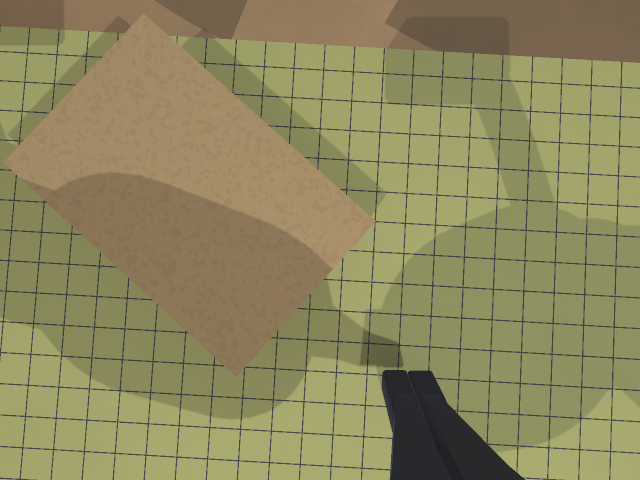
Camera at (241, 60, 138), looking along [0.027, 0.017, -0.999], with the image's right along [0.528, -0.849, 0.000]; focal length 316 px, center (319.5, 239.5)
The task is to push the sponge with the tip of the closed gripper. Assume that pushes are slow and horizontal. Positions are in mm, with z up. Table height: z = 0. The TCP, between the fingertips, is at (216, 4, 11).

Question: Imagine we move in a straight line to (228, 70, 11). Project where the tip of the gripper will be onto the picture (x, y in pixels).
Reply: (280, 263)

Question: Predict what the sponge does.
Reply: It slides along with almost no turn.
